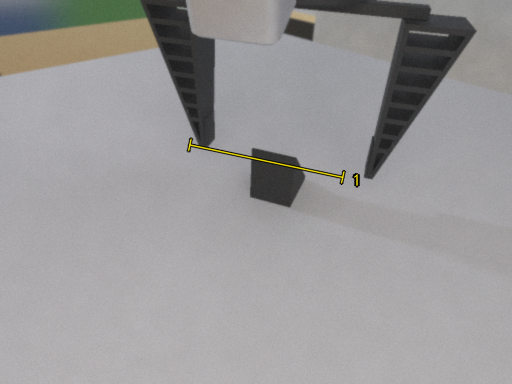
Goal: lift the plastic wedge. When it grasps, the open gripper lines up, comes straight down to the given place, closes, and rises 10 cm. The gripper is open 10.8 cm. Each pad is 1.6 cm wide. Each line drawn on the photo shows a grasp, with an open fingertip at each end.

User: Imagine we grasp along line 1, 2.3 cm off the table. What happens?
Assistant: It's held firmly, and lifts cleanly.
